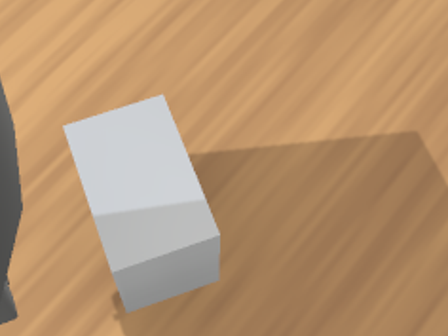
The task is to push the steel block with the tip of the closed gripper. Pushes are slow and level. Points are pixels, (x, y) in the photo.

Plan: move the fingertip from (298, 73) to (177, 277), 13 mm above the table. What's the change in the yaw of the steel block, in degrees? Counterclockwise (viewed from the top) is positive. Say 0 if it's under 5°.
-28
